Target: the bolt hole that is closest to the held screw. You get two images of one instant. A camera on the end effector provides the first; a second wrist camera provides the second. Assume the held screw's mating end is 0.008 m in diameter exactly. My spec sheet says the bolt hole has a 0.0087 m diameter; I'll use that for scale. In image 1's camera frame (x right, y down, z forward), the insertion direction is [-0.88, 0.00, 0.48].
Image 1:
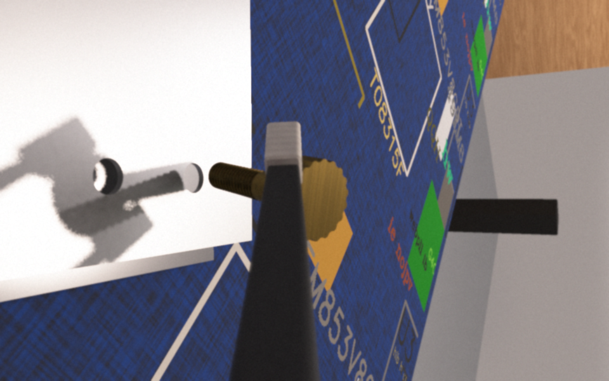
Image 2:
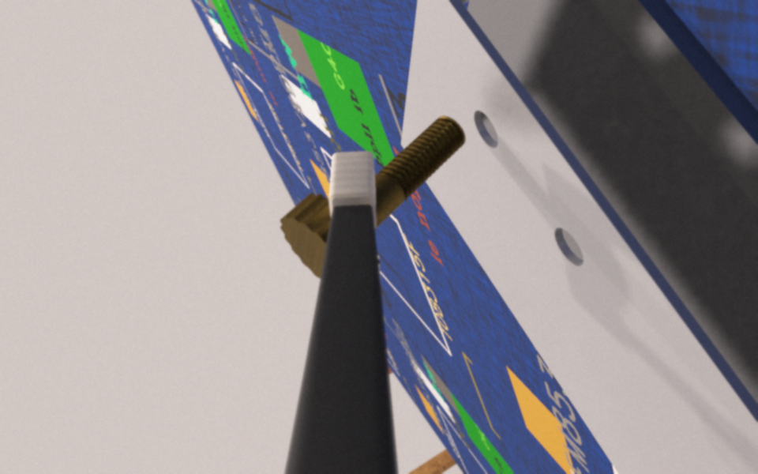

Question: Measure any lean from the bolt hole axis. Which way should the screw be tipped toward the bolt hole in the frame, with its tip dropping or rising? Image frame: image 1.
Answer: dropping
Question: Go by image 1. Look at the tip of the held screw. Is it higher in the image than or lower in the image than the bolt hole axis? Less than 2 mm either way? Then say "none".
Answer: none
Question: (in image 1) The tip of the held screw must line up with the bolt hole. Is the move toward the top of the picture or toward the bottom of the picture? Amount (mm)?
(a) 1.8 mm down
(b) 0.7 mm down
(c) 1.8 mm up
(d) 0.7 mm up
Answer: b
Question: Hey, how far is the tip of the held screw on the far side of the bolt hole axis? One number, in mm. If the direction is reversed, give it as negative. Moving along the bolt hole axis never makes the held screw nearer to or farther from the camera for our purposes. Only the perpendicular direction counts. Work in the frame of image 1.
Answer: +3.7
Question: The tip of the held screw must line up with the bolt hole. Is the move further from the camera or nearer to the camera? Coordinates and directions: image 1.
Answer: Nearer
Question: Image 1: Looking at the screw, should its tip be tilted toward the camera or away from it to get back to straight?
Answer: toward
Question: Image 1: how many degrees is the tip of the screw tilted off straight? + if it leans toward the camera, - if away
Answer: -17°
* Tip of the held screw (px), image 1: (219, 175)
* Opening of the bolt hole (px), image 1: (193, 178)
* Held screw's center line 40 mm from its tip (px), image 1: (319, 200)
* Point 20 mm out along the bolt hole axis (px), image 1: (252, 176)
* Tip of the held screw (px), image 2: (451, 130)
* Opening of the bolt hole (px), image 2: (485, 129)
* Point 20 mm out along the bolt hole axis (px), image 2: (404, 174)
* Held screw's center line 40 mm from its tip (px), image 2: (317, 255)
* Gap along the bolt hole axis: 6.0 mm
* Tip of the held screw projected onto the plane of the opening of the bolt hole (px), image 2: (475, 117)
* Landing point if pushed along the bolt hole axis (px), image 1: (202, 175)
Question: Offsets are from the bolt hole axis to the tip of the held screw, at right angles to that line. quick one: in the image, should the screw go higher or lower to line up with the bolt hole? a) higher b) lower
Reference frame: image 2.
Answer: b
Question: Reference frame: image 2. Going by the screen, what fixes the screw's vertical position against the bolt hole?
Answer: Bring it lower
